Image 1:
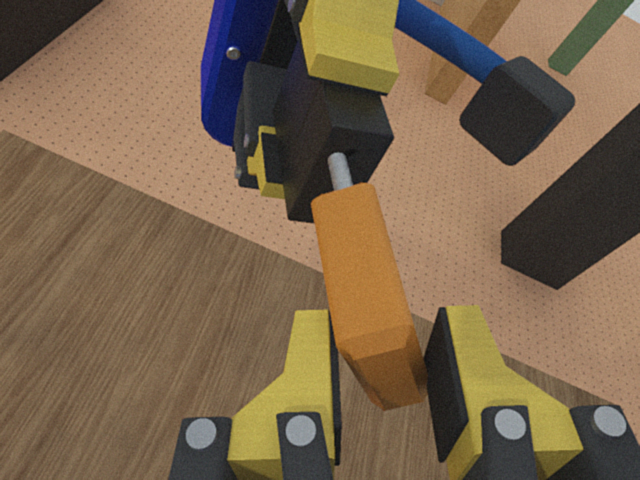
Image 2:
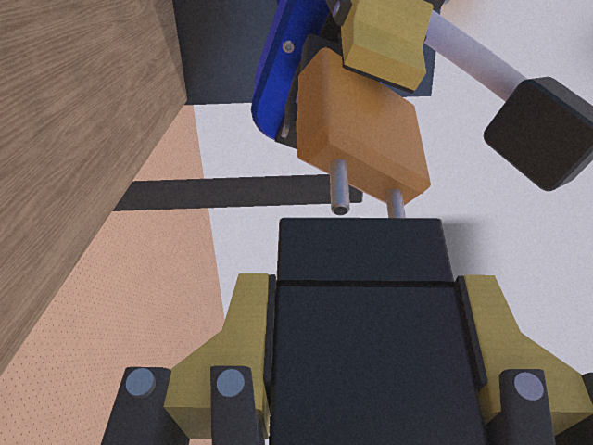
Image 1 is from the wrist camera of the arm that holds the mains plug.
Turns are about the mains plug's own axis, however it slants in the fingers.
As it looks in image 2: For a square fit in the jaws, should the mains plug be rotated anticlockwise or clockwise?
anticlockwise

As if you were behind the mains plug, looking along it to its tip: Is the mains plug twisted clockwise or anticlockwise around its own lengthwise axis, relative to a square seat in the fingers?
anticlockwise
